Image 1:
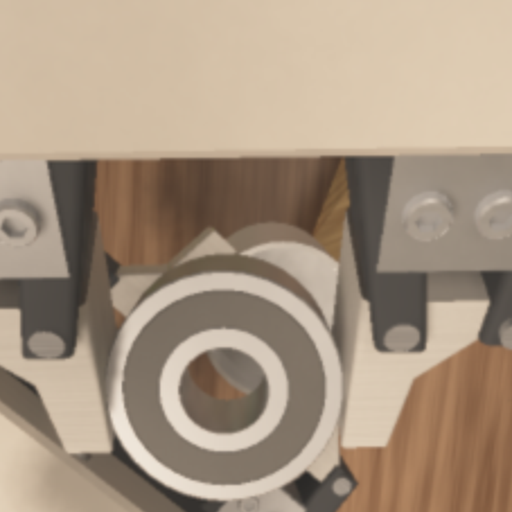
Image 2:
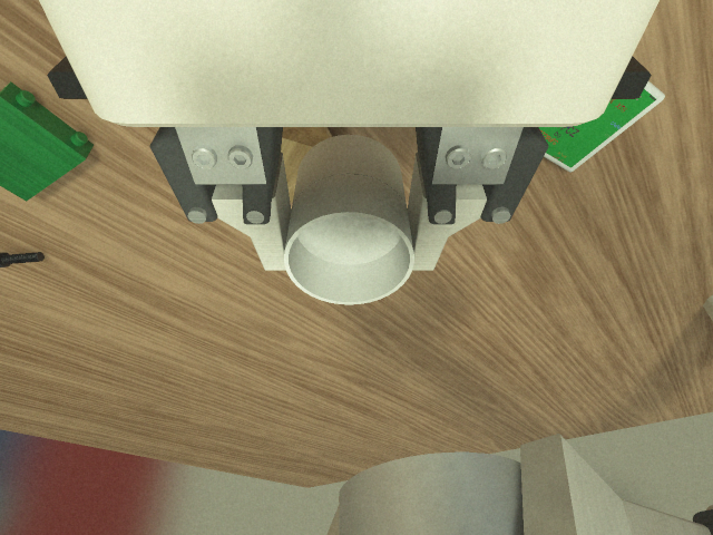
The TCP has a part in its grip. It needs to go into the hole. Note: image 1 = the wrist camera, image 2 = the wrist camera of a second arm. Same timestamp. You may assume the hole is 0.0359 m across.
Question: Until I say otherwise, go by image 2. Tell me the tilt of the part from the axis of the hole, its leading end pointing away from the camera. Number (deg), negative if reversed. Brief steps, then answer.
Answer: If it were straight, the part would be seen about 74° from end-on
It's seen about 73° from end-on
Its back end leans 74 - 73 = 1° nearer to the camera, so its leading end points further from the camera
Final answer: 1
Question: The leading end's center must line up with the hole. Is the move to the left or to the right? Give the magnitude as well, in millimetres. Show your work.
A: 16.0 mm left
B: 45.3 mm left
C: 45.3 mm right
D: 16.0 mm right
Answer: Leading end at [434, 492], hole at [349, 263]
Gap along the axis ≈ 62.6 mm
Pushed straight in, it lands at [403, 254]
Its miss has a component of 54.8 px to the right
Scale that way ≈ 3.42 px/mm
Offset = 54.8 / 3.42 = 16.0 mm
Final answer: A
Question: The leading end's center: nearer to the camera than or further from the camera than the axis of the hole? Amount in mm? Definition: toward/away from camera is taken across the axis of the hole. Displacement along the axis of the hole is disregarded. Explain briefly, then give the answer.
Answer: Image 2: leading end at [434, 492], hole at [349, 263]
Image 1: leading end at [227, 361], hole at [281, 324]
Let g be the gap along the axis, d the offset away from image 2's camera, and s the offset to the right in image 2
s ≈ 16.0 mm
In image 2 it looks 41.8 mm out along the axis: 0.71 g + 0.7 d - 0.06 s = 41.8
In image 1 it looks -10.5 mm across the axis (right is positive): 0.84 d - 0.54 s = -10.5
Solving: g = 62.4 mm, d = -2.2 mm
Final answer: Nearer, 2.2 mm
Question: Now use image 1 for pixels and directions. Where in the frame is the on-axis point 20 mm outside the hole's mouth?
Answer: [289, 344]
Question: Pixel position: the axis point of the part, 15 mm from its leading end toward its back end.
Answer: [224, 387]
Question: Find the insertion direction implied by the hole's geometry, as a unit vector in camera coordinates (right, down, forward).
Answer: [-0.04, -0.35, 0.93]
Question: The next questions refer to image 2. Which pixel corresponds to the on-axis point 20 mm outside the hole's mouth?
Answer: [349, 317]
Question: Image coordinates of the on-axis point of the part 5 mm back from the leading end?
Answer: [439, 523]
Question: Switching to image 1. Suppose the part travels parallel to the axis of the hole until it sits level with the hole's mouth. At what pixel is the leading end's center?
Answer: [222, 291]
